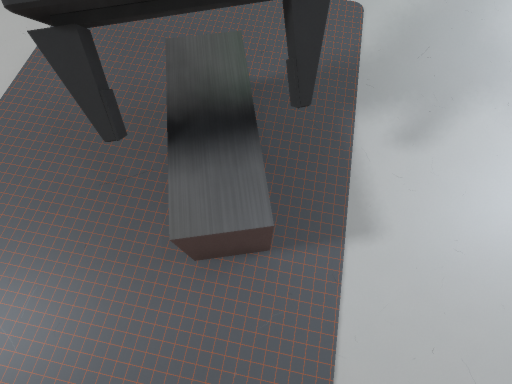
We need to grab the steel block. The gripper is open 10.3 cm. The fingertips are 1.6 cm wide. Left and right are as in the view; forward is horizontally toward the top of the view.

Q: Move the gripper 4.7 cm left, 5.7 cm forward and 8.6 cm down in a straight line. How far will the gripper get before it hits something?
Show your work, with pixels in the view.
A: Path of the gripper's tip: [210, 122] to [179, 128]
Height above the table: 7.8 cm to -0.8 cm
After 5.7 cm, the body of the gripper hits the steel block at [165, 40].
Answer: About 5.7 cm
